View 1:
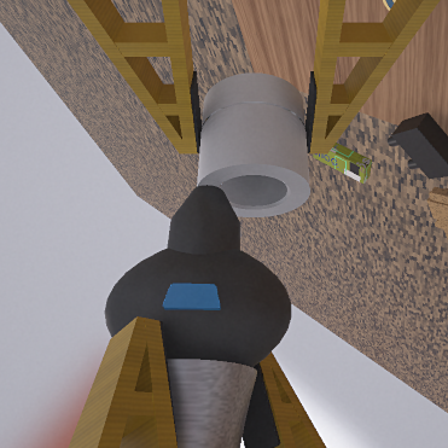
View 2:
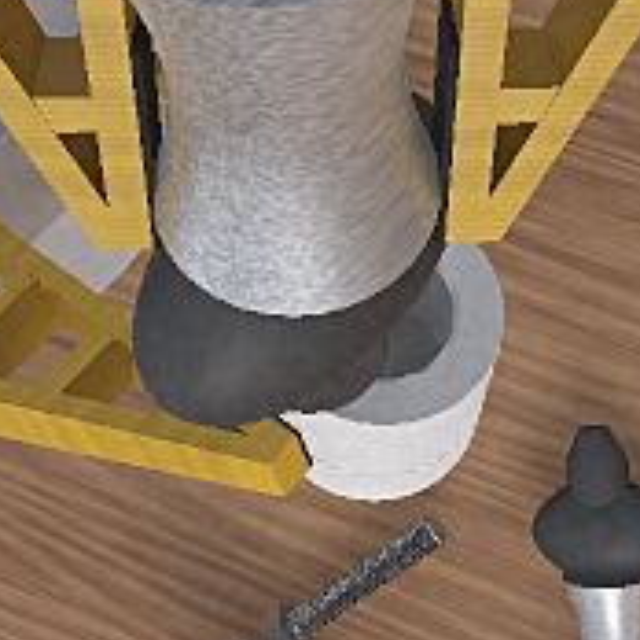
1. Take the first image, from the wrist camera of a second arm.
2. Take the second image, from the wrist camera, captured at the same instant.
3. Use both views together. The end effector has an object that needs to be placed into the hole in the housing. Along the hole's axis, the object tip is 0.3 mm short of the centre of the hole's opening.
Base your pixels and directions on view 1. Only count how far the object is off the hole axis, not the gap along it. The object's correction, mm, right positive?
9.6 mm
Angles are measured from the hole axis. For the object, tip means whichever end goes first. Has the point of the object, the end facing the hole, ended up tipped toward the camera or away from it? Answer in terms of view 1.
Away from it
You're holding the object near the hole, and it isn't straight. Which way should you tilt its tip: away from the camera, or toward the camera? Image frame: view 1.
toward
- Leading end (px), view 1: [208, 193]
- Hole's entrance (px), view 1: [253, 193]
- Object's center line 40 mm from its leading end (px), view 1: [190, 411]
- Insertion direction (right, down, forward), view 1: [0.00, -0.84, 0.54]
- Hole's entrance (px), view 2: [381, 308]
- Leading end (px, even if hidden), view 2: [313, 372]
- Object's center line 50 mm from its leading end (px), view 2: [283, 51]
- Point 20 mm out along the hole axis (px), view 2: [391, 207]
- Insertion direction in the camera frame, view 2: [0.00, 0.47, 0.88]
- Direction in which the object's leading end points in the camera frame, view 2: [0.04, 0.48, 0.87]
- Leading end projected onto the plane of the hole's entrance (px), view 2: [313, 373]
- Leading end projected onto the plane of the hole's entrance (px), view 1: [208, 192]
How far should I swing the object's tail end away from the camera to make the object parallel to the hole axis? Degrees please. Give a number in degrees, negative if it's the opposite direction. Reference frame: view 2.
-1
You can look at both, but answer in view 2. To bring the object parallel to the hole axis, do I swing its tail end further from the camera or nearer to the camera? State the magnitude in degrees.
Nearer, 1°
